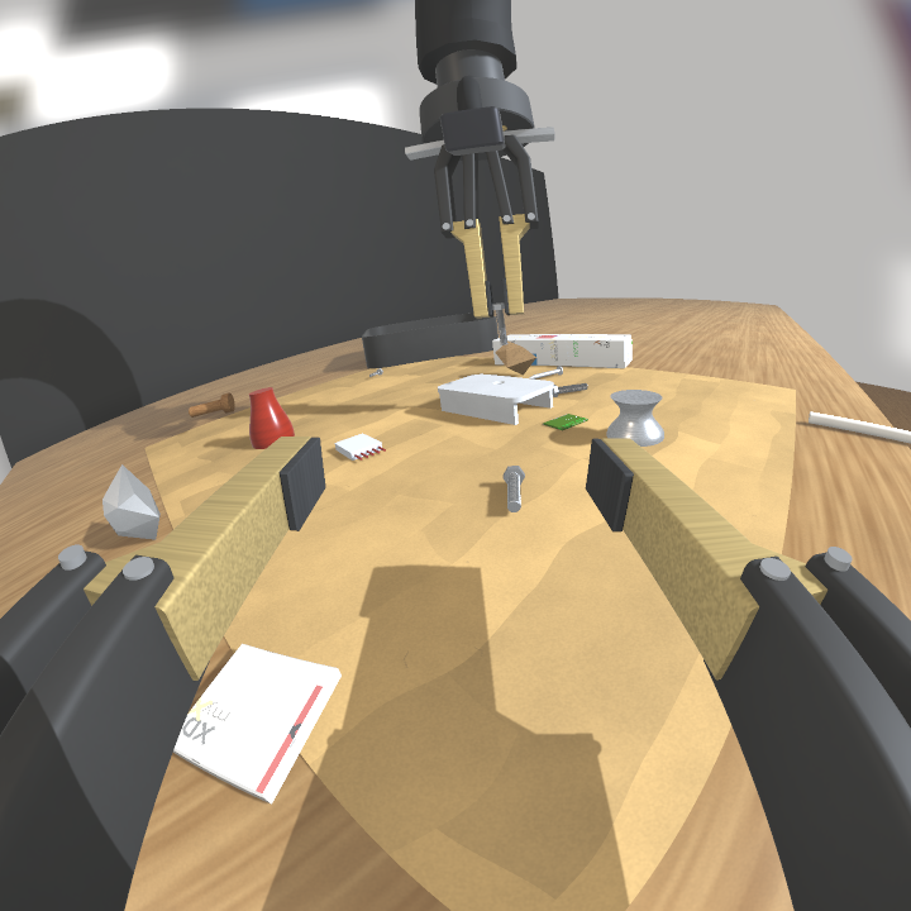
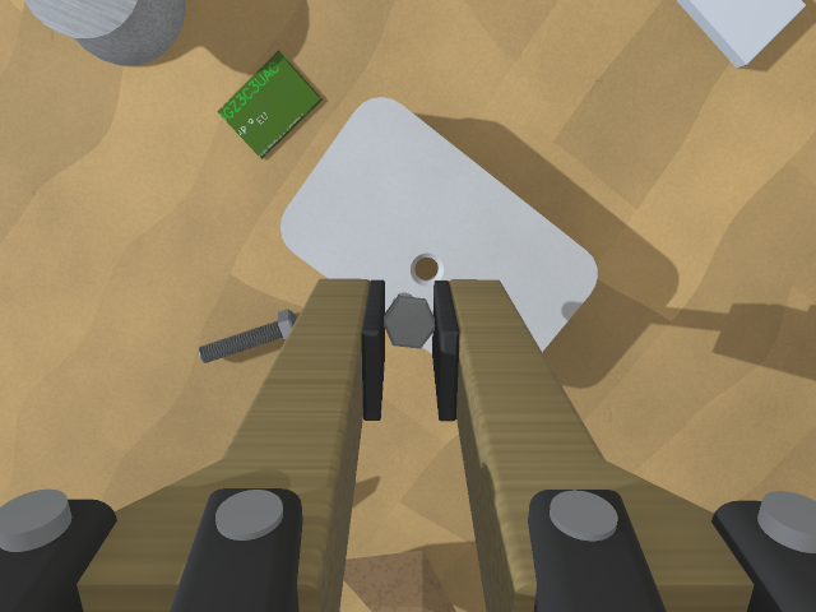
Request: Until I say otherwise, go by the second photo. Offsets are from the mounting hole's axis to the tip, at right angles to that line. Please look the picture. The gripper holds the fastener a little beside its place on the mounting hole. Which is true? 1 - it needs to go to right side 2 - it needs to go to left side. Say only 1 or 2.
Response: 1

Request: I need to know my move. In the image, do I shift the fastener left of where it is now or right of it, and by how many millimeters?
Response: Right of it, 5.6 mm

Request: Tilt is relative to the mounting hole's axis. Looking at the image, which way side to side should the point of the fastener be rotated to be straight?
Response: Right

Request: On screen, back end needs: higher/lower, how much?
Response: Lower, 5°

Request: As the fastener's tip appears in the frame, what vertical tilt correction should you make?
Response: Tip tilted up

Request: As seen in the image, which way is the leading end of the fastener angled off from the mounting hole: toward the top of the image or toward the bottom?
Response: bottom

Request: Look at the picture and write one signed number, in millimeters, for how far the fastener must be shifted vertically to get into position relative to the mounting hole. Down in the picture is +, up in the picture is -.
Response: -3.5 mm
